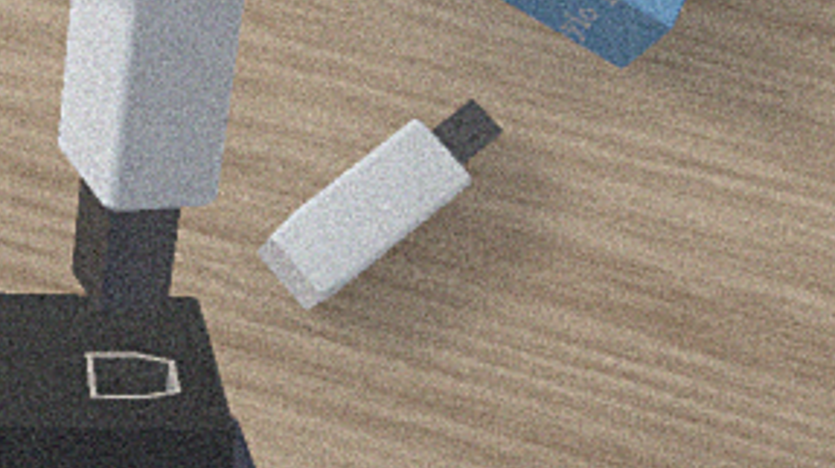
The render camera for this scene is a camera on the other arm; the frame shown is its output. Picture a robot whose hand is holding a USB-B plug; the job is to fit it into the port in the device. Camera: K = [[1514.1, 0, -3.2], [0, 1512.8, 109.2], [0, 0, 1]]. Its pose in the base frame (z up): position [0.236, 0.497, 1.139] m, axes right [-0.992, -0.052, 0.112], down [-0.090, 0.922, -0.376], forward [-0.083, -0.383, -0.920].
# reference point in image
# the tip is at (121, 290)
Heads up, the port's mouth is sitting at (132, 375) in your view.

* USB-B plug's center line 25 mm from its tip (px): (149, 40)
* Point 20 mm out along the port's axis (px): (142, 183)
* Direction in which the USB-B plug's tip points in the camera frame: [-0.07, 0.92, 0.38]
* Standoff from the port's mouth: 10.4 mm
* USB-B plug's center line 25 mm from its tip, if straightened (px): (133, 32)
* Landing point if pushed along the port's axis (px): (117, 390)
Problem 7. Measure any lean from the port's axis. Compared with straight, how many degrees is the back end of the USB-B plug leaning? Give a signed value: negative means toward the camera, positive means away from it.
-5.0°
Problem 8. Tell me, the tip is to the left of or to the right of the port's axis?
Left
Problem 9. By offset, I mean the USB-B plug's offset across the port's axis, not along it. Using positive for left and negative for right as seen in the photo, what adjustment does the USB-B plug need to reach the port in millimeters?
-1.4 mm
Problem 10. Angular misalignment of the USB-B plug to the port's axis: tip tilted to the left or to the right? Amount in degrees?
Left, 3.4°
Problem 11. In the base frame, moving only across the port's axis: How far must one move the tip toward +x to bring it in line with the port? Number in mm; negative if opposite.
-1.9
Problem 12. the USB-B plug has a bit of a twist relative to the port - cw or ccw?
ccw
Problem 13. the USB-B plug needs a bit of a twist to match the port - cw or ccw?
cw
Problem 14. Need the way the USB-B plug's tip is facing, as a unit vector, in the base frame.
[-0.05, 0.71, -0.70]
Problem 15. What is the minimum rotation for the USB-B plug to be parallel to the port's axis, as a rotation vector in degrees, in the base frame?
[5, 2, 2]
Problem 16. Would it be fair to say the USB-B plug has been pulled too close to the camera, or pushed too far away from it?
pulled
